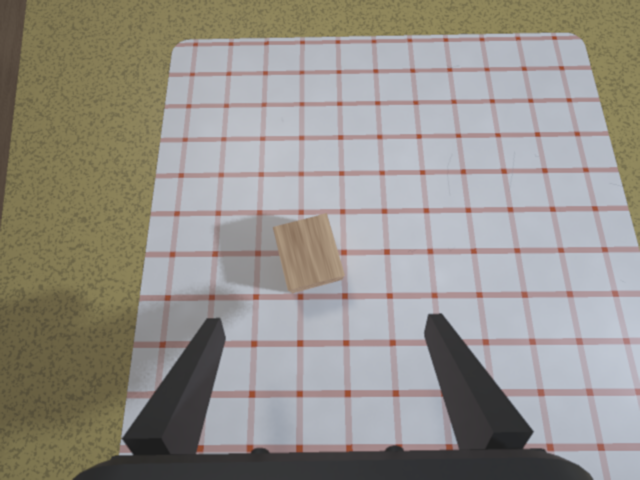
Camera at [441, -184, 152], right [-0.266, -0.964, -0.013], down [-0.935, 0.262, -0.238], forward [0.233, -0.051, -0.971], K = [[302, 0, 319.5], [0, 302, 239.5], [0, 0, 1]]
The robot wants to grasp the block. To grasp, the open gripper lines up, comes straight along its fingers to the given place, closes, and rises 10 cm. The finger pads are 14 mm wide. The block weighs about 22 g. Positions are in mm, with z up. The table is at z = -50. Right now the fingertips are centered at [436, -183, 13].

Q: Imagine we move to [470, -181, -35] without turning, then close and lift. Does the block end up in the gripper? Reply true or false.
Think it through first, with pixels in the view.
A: Open fingertips: [235, 270] and [379, 266]
Their height above the table: 15 mm
Way in: clear.
The fingers overlap it by 18 mm from their tips.
Width at the pads: 36 mm
Once gripped, the pads press on it about 5° from head-on.
Weight: about 22 g
Center of mass: [309, 254]
The pads can hold that.
Answer: true
